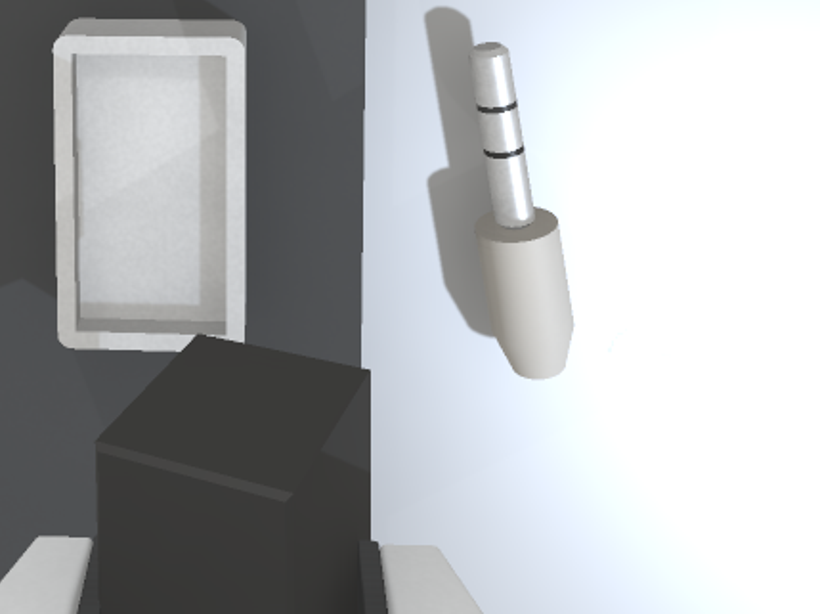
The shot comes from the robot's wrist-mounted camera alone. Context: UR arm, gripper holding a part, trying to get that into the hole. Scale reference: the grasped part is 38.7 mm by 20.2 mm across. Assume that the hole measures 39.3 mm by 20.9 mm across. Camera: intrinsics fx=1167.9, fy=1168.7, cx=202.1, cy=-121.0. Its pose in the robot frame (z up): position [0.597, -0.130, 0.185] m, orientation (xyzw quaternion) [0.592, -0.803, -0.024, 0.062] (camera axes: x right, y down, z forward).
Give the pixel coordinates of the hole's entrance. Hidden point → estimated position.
(149, 196)
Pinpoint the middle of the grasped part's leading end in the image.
(284, 514)
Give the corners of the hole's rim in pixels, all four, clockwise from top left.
(71, 53), (226, 56), (226, 335), (75, 331)
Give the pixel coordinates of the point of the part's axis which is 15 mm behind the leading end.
(231, 601)
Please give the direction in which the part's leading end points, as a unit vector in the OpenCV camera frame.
[0.42, -0.09, 0.90]
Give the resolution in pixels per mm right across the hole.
7.3
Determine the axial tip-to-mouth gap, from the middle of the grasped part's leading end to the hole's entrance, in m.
0.0303 m
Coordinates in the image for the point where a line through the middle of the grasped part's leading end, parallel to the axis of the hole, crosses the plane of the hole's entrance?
(282, 370)
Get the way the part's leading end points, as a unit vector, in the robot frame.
[-0.15, -0.46, -0.87]
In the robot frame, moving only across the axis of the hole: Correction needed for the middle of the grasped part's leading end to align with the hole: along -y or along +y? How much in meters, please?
+y, 0.0101 m
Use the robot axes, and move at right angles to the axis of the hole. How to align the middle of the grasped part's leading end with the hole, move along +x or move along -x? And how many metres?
+x, 0.0288 m
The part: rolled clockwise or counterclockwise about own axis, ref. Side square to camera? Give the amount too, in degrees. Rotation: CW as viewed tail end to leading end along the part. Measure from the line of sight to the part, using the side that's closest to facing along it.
Counterclockwise, 28°
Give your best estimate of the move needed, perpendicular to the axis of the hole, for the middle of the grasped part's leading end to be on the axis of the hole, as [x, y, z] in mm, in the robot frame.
[28.8, 10.1, -2.4]
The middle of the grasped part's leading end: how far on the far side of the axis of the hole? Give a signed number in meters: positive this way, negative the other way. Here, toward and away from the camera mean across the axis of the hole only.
0.0226
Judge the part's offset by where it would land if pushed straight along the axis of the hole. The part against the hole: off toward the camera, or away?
away
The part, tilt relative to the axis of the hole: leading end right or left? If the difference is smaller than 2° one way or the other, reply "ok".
Right
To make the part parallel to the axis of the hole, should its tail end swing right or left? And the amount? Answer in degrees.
Right, 21°
